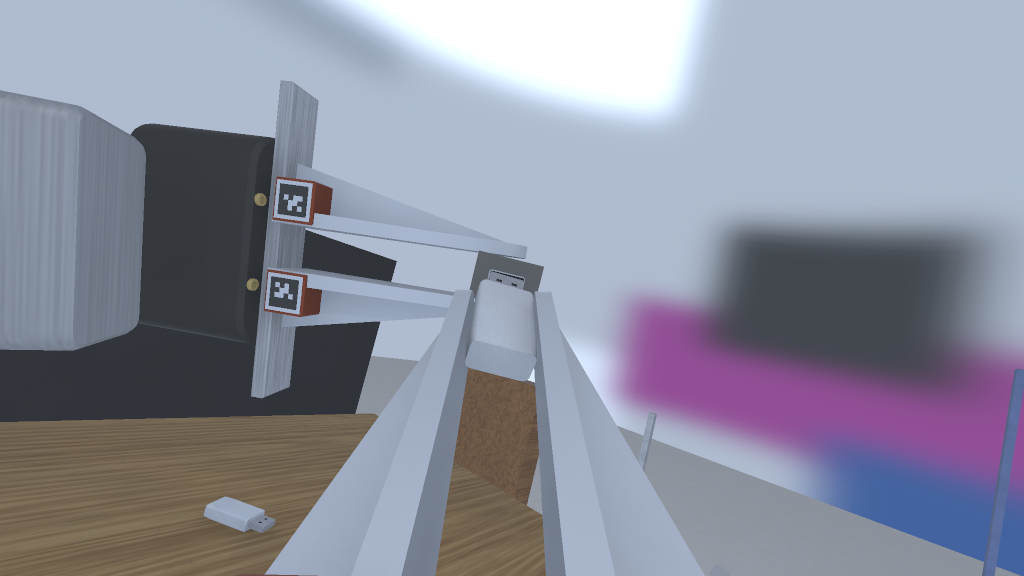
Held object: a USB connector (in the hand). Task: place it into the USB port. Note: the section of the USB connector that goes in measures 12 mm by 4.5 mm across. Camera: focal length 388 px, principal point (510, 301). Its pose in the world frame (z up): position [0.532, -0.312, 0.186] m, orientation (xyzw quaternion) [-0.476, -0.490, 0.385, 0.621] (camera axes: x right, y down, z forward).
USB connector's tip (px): (505, 281)
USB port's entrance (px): (505, 281)
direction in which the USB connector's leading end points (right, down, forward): [0.01, -0.48, 0.88]

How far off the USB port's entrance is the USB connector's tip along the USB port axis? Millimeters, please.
Can't tell exactly when looking along the axis: roughly 0 to 13 mm. A side view would settle it.
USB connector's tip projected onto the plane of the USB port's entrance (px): (505, 280)

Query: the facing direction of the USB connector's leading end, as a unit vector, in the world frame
[-0.84, 0.08, 0.53]

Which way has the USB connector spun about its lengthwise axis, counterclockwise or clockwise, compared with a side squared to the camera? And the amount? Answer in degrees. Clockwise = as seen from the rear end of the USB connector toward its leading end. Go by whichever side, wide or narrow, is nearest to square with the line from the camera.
14° clockwise

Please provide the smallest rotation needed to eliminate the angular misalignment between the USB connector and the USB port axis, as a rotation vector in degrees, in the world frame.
[-8, -22, -9]

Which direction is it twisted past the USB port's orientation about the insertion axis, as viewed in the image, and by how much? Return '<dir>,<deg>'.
clockwise,5

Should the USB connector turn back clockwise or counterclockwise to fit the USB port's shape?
counterclockwise

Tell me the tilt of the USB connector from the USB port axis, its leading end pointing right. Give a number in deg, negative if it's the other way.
-3

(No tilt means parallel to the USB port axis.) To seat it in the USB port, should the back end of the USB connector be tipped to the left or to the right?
left

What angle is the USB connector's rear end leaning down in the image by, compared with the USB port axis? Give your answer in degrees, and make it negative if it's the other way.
25

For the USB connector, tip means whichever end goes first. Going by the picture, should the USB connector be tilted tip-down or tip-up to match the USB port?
tip-down

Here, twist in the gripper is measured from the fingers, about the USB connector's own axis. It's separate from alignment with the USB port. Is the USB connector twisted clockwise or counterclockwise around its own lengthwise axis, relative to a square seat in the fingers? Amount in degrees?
16° clockwise

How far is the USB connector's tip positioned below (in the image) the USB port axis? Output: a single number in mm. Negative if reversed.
-0.1

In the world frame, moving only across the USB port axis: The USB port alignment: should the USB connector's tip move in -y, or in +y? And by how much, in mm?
0.0 mm

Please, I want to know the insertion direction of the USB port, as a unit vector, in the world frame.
[-0.95, 0.27, 0.16]
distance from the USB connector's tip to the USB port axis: 0.1 mm
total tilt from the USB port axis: 25°
